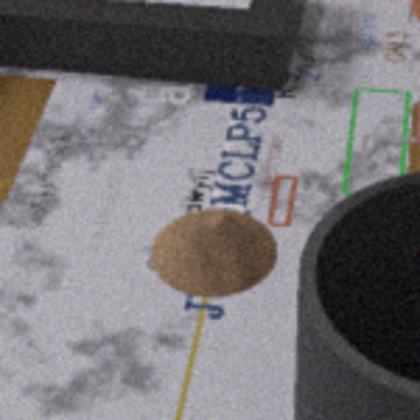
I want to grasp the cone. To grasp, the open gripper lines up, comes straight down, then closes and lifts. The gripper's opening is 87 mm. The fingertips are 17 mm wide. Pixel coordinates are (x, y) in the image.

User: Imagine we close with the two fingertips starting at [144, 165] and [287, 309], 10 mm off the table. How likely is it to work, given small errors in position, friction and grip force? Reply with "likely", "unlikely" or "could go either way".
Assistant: unlikely
